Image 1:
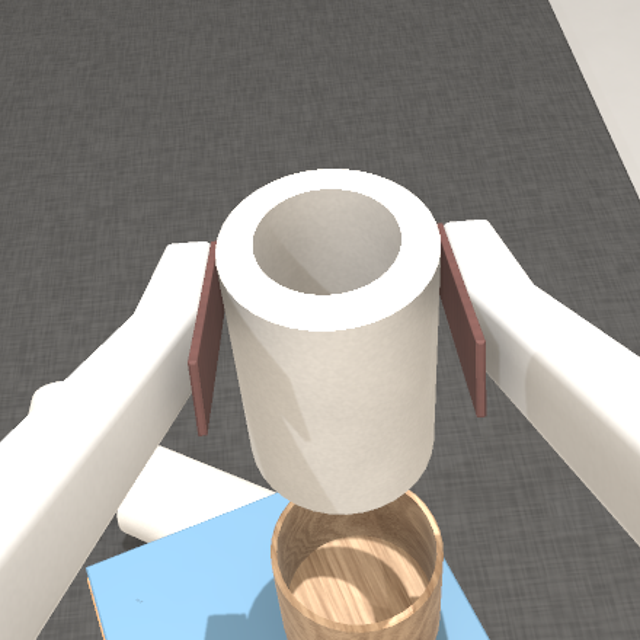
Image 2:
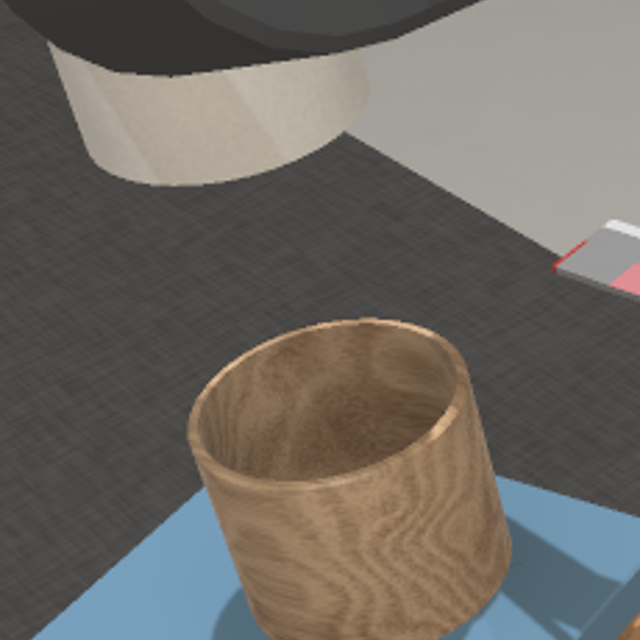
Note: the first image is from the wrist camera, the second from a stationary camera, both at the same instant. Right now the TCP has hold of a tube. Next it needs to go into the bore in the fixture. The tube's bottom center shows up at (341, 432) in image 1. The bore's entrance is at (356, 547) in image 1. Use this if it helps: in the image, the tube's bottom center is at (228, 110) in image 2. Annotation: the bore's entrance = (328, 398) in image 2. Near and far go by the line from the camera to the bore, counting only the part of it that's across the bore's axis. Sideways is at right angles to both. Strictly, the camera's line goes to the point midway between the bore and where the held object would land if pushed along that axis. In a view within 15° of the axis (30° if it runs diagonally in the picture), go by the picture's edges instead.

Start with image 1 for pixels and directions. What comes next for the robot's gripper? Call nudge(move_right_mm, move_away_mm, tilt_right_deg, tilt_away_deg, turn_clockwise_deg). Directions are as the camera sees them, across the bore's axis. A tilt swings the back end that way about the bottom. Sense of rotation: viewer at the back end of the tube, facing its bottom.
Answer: nudge(1.2, 0.2, 0, 0, 0)
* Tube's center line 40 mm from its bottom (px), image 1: (329, 282)
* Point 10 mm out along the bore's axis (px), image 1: (354, 523)
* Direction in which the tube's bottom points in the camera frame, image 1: [0.10, 0.69, 0.71]
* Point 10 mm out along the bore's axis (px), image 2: (308, 335)
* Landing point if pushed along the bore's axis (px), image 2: (321, 403)
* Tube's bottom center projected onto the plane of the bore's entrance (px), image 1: (350, 548)
